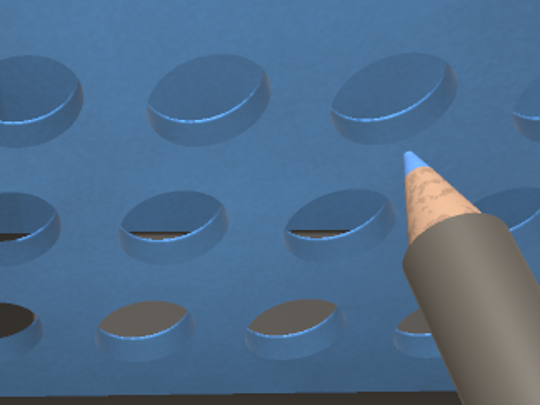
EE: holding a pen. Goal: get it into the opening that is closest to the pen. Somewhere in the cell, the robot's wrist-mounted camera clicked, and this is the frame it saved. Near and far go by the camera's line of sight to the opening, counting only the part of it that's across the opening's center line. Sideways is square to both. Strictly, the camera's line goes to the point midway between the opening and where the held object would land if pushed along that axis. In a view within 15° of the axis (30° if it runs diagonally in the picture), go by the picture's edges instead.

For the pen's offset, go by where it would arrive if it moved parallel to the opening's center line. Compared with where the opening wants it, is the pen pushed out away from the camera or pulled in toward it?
Pulled in
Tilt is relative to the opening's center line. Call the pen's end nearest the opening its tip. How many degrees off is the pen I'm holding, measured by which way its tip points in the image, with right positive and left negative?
-4.4°
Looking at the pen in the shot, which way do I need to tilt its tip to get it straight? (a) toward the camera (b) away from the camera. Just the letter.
a
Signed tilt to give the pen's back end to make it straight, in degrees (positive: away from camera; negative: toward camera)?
+3.2°
